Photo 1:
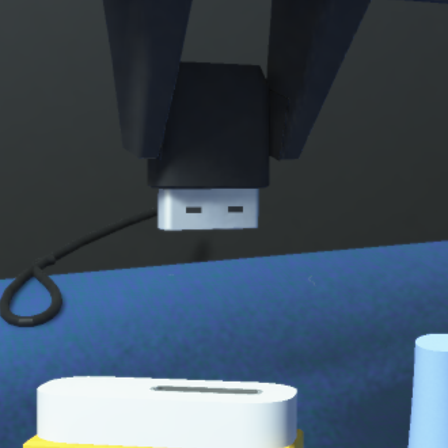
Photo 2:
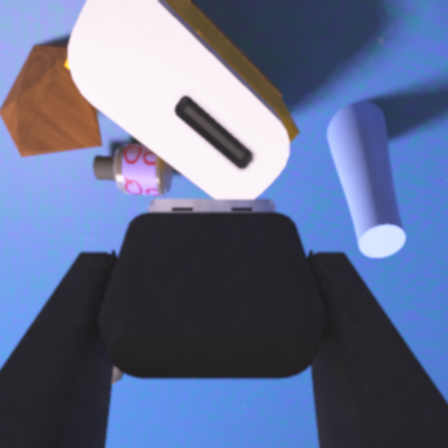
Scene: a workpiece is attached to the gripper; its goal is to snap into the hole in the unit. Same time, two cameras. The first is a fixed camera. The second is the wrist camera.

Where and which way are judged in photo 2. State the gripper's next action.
Roll the workpiece 39 deg clockwise, as seen from its rear end. Move the workpiece 1.2 mm to the right and 2.7 mm toward the viewer. Then slide it straight in.

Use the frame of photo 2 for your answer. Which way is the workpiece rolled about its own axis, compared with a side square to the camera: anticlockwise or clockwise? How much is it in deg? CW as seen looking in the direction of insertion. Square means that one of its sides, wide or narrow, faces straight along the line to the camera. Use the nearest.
0 deg
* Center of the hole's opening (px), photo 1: [206, 390]
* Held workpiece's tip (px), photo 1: [208, 228]
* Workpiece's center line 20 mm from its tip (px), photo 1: [209, 151]
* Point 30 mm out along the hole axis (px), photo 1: [207, 277]
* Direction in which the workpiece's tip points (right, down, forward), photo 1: [-0.01, 1.00, 0.07]
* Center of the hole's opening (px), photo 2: [215, 134]
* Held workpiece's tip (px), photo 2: [212, 211]
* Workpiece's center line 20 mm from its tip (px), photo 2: [212, 263]
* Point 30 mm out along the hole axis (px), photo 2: [216, 175]
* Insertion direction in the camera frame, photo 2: [0.00, -0.68, 0.73]
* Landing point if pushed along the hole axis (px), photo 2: [211, 143]
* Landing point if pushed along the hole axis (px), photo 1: [207, 392]

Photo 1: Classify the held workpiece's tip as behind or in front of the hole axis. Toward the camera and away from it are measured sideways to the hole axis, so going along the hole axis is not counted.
In front
